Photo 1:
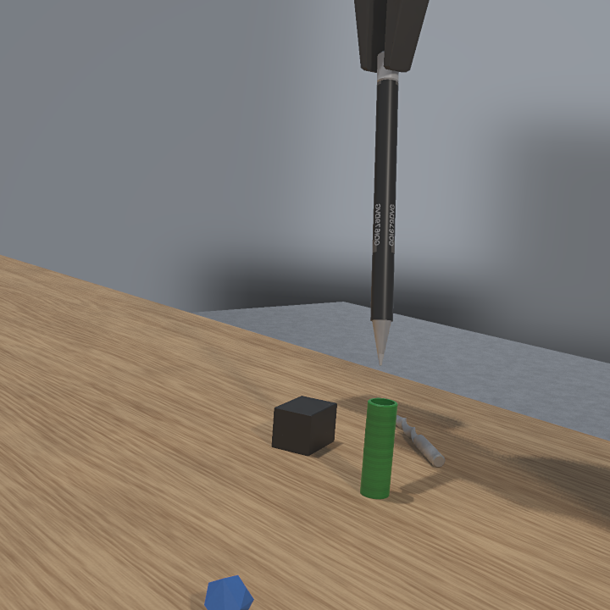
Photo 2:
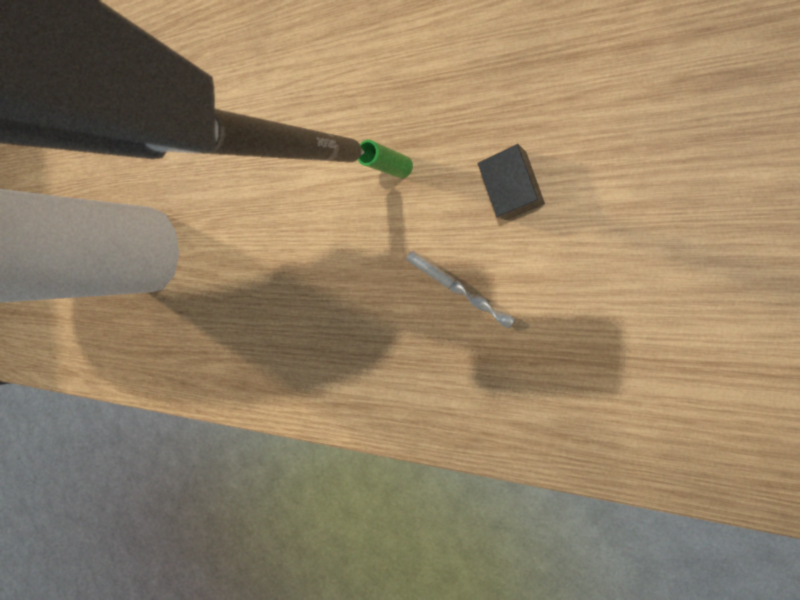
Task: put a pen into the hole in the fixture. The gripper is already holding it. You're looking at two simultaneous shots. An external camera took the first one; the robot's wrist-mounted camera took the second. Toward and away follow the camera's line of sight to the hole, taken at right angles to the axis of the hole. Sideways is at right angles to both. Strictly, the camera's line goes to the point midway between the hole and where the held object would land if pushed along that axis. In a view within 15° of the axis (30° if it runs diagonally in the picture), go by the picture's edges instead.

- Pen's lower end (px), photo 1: (380, 365)
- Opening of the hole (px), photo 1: (382, 401)
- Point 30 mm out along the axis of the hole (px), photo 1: (388, 336)
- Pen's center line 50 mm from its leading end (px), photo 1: (383, 257)
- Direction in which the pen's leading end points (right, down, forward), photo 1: [-0.04, 0.99, -0.14]
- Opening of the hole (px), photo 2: (366, 152)
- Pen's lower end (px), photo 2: (362, 152)
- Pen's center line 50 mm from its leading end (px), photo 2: (327, 147)
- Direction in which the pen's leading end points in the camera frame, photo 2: [0.22, -0.25, 0.94]
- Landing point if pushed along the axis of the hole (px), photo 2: (377, 158)
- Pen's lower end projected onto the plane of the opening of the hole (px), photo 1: (377, 397)
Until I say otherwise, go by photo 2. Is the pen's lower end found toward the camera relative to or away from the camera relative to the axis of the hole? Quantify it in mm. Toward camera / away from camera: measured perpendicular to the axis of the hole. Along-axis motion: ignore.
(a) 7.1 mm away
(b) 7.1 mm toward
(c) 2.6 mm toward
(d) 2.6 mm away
b
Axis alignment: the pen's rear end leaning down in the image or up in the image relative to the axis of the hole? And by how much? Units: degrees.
Down, 4 deg
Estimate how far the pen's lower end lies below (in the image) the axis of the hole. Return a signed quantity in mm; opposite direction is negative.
0.5
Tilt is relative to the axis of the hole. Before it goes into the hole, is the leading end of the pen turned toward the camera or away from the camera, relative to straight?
away
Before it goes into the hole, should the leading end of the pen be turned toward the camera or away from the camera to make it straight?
toward
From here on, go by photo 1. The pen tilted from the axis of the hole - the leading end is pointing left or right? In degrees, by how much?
Right, 4 deg
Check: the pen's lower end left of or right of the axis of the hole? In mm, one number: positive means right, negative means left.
-2.5
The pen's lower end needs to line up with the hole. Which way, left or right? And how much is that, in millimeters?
Right, 2.5 mm
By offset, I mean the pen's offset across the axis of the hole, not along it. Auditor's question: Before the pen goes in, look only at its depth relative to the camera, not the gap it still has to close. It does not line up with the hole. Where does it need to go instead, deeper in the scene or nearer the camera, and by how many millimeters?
Nearer the camera, 6.7 mm
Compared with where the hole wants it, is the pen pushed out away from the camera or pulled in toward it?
Pushed out
